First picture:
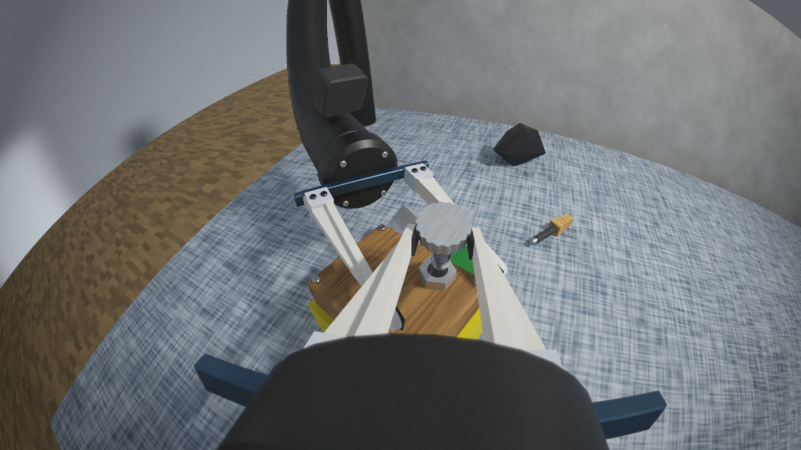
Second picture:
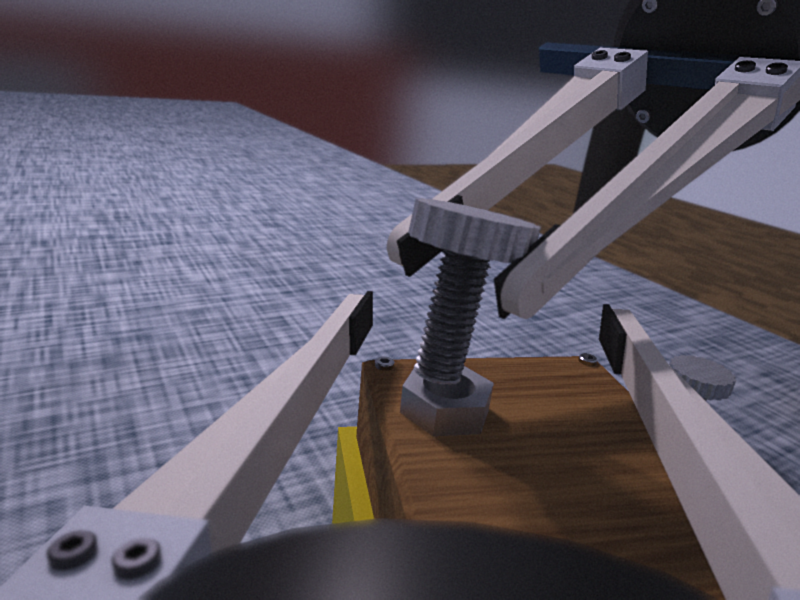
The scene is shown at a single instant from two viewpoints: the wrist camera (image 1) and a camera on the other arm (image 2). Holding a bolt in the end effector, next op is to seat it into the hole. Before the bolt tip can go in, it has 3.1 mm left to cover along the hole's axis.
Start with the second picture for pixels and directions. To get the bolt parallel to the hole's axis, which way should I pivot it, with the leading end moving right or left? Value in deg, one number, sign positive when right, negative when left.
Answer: 6
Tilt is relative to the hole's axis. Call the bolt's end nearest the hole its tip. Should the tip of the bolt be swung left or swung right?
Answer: It should be swung right.
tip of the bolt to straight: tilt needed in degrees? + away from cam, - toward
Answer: +9°
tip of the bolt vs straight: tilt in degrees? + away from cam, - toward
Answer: -9°
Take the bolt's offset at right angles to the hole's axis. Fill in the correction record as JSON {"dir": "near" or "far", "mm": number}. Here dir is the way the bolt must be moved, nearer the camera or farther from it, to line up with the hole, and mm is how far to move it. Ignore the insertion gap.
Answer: {"dir": "far", "mm": 2}
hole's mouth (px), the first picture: x=437, y=269
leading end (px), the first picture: x=440, y=262
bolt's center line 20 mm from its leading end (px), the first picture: x=442, y=244
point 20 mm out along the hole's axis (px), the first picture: x=438, y=246
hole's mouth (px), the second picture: x=449, y=384
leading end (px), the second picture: x=437, y=375
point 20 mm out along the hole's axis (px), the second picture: x=459, y=310
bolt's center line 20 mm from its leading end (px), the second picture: x=456, y=296
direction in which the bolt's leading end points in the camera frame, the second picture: [-0.21, 0.95, 0.24]
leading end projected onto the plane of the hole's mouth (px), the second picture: x=435, y=385
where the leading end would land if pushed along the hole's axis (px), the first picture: x=440, y=265
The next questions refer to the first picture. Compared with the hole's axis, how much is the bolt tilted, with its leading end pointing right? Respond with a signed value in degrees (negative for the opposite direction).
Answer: -1
